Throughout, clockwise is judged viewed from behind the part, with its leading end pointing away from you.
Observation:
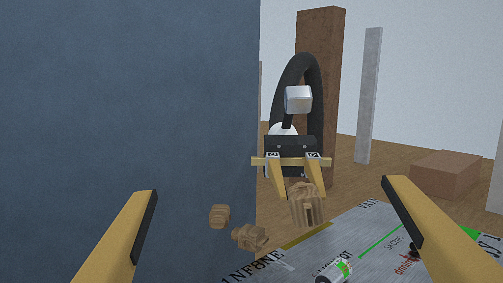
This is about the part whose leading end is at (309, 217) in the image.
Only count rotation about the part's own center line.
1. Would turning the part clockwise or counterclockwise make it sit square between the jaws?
Counterclockwise
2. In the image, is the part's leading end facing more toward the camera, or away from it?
Toward
